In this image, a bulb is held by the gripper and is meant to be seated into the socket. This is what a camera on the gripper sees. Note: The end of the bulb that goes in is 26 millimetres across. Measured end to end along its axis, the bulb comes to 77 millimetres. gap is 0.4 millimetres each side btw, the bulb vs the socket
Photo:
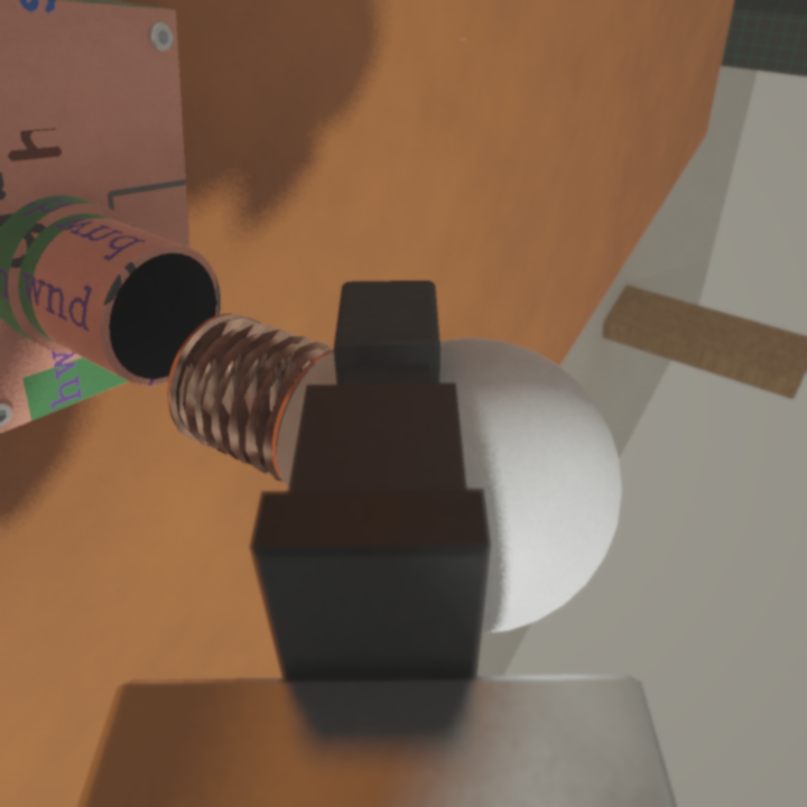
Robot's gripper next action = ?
Swing the bulb's back end 2 degrees toward the bottom of the picture and 2 degrees nearer to the camera, pivoting on its leading end. Shift the bulb 6.4 mm toward the top of the picture and 0.5 mm further from the camera. Then push it straight in.
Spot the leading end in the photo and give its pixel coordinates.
(215, 375)
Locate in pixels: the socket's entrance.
(166, 317)
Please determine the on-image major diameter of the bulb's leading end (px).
123 px
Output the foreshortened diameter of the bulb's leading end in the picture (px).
81 px
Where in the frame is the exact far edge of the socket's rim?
(208, 338)
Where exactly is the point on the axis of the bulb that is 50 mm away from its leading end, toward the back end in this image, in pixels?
(444, 471)
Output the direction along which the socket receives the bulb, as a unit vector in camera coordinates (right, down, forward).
[-0.83, -0.35, 0.44]
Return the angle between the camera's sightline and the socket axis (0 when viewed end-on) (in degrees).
44 degrees
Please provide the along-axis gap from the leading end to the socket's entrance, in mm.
18.6 mm
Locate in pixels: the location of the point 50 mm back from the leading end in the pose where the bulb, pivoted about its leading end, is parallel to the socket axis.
(436, 481)
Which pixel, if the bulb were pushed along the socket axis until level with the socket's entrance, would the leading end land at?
(151, 345)
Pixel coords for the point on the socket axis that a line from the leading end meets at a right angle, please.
(231, 346)
